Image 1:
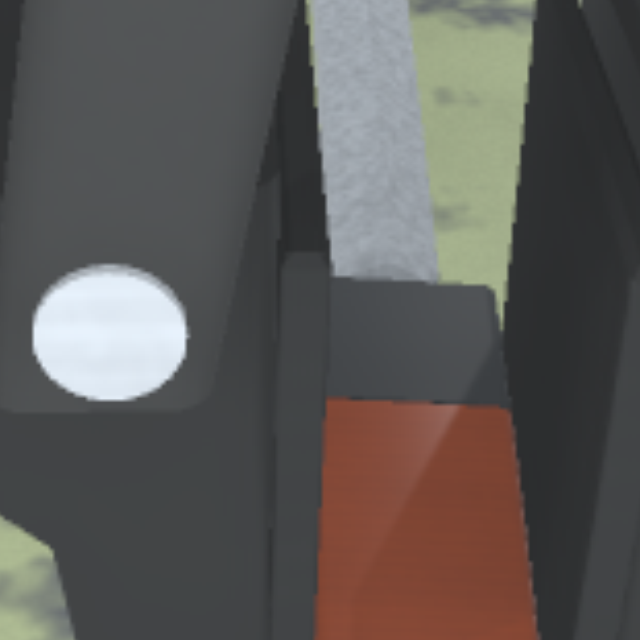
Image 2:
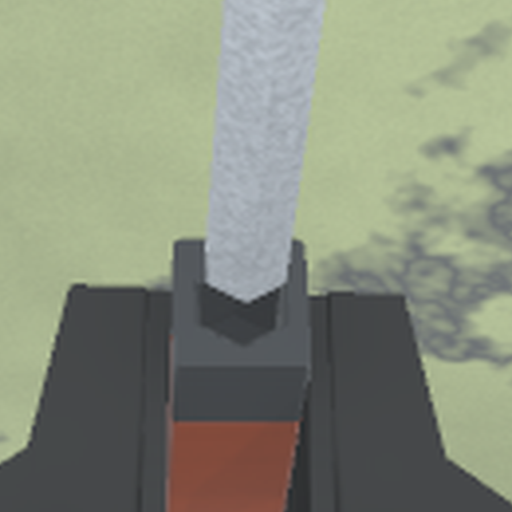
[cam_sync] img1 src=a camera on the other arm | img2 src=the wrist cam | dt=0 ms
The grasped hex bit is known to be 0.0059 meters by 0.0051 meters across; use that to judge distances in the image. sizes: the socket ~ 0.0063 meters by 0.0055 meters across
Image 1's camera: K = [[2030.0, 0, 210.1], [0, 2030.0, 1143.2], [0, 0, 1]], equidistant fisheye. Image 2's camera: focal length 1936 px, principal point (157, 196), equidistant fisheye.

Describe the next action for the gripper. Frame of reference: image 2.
It's lined up and straight, so push it straight in.
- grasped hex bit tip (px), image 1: (384, 300)
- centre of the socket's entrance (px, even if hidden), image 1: (388, 359)
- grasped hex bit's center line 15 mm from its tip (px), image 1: (369, 124)
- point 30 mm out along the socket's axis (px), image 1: (360, 19)
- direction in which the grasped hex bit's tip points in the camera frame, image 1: [-0.01, 0.90, -0.43]
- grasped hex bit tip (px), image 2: (245, 266)
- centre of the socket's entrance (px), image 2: (241, 301)
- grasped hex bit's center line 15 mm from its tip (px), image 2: (259, 129)
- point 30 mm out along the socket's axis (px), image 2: (272, 13)
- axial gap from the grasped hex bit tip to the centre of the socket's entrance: 4 mm
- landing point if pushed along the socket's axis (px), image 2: (241, 301)
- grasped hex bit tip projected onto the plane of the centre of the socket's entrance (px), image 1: (388, 359)
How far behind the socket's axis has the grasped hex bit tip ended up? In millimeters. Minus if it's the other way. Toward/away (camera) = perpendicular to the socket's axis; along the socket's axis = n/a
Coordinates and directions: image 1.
0
